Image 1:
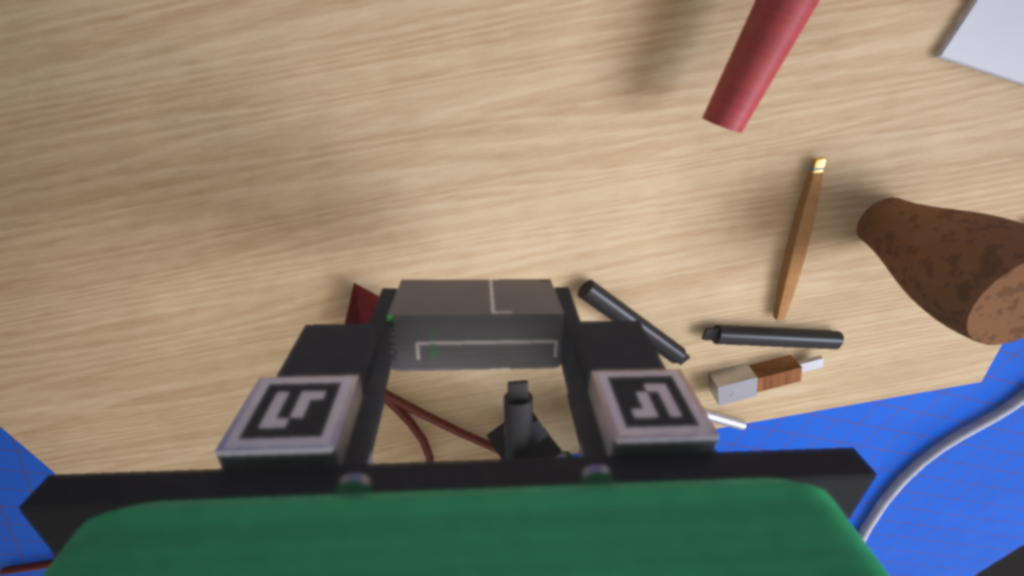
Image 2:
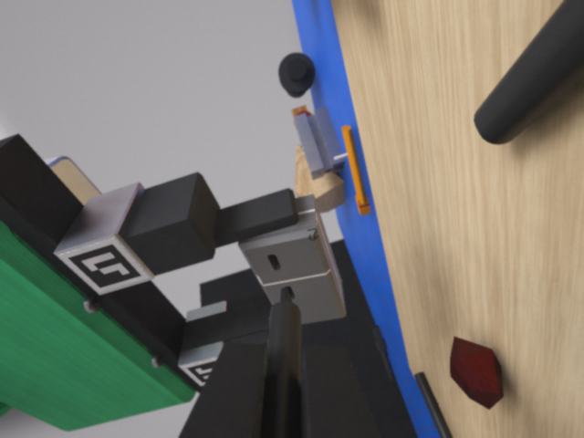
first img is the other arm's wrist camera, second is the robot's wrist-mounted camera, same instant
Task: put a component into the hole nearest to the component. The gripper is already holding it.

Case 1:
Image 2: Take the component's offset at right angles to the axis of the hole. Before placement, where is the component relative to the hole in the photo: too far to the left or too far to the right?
It's too far to the right.
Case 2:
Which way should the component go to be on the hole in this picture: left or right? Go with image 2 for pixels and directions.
left
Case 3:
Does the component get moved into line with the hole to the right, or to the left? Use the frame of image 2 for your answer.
left
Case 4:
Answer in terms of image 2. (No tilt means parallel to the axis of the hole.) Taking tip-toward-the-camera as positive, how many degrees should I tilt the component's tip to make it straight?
2 degrees
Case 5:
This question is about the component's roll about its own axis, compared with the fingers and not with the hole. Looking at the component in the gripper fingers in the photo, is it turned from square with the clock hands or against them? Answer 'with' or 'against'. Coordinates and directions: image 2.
against
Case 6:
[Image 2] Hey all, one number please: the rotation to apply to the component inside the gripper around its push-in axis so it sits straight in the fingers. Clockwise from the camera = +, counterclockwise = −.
16°
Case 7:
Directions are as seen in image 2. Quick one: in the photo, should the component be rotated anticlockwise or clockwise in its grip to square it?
It should be rotated clockwise in its grip.
